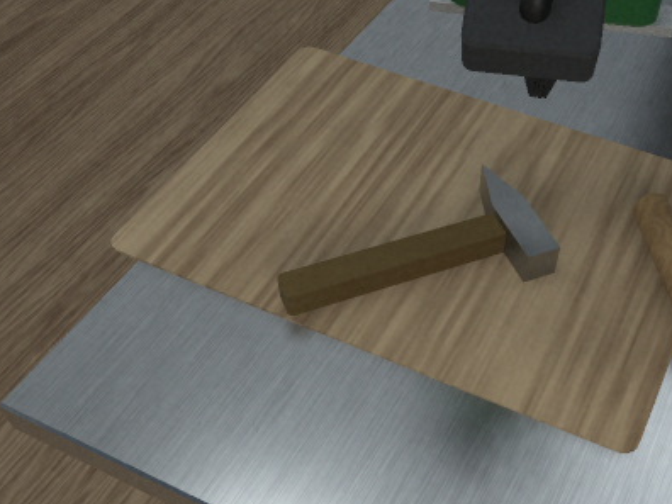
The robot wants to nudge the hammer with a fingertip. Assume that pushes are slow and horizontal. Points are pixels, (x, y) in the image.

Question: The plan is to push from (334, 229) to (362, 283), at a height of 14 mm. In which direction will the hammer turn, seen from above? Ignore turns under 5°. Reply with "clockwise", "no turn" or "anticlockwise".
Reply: anticlockwise
